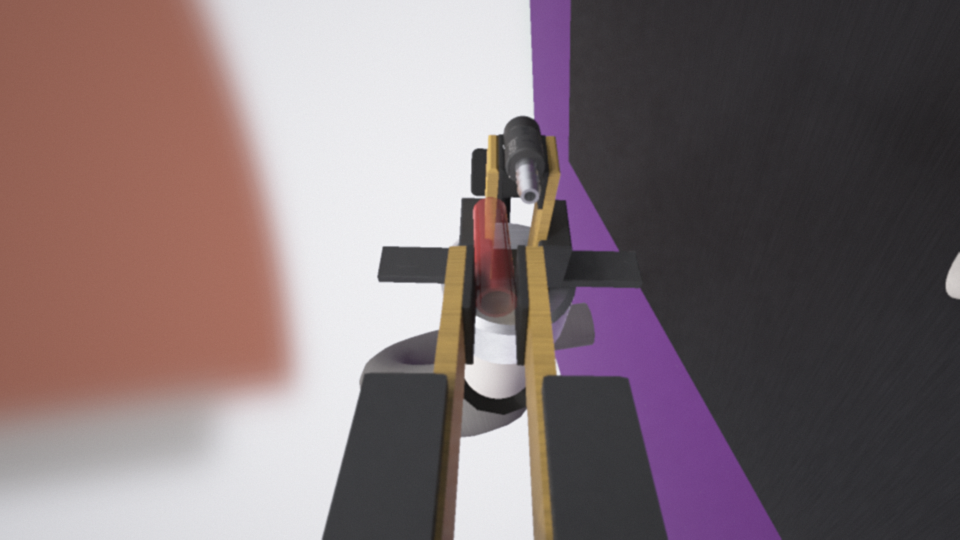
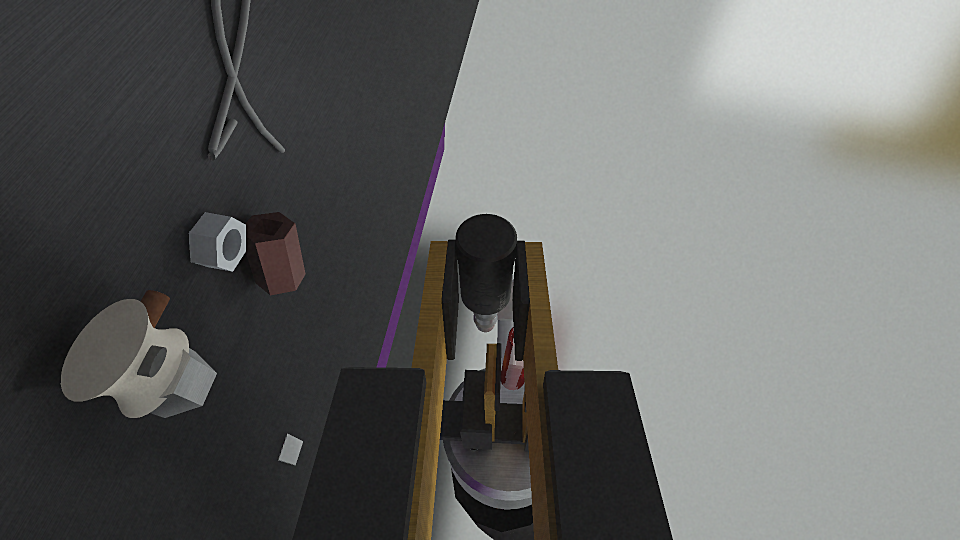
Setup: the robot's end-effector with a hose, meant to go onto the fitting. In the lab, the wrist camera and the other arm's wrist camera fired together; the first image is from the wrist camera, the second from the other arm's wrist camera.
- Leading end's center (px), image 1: (489, 210)
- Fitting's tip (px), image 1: (529, 196)
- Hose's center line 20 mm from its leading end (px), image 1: (492, 251)
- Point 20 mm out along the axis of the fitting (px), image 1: (534, 235)
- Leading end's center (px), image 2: (523, 337)
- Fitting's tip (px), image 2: (485, 324)
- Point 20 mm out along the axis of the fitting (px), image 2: (484, 349)
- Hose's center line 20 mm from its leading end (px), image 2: (517, 359)
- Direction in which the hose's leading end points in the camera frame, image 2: [0.03, -0.53, -0.84]
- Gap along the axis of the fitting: 5.8 mm
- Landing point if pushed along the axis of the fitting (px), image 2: (525, 329)
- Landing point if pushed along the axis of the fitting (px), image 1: (489, 200)
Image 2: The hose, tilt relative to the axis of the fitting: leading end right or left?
Right
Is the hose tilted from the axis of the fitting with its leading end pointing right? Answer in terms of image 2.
Yes
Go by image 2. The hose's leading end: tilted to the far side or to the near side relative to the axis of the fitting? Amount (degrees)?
1 degree to the near side
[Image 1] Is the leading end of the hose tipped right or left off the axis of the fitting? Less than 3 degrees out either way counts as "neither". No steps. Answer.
neither
